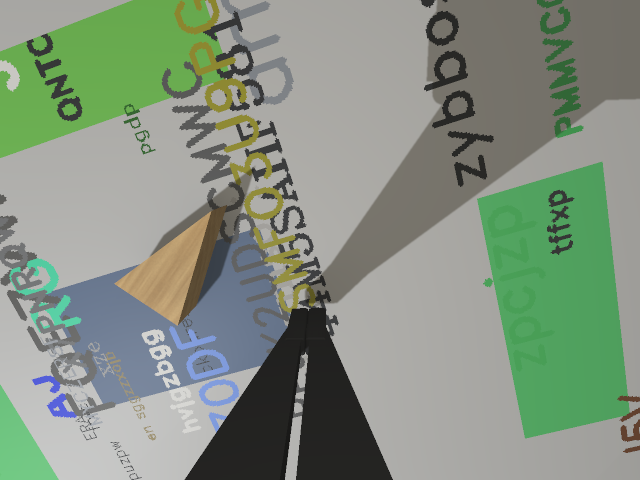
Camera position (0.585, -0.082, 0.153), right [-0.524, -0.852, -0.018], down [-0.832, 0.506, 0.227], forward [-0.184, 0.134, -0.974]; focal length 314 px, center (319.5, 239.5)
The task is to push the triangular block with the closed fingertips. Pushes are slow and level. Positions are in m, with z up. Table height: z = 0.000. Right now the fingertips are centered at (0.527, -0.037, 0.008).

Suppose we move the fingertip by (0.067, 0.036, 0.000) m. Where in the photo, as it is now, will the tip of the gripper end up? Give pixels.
(170, 240)

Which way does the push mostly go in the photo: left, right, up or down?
left

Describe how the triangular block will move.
It slides, and turns counterclockwise by about 55° (seen from above).

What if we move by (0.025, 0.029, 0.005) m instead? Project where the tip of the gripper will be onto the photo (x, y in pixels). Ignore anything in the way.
(230, 306)

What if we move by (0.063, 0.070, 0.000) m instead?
(123, 282)

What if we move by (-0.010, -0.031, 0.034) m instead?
(384, 337)

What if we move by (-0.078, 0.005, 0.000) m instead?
(376, 430)
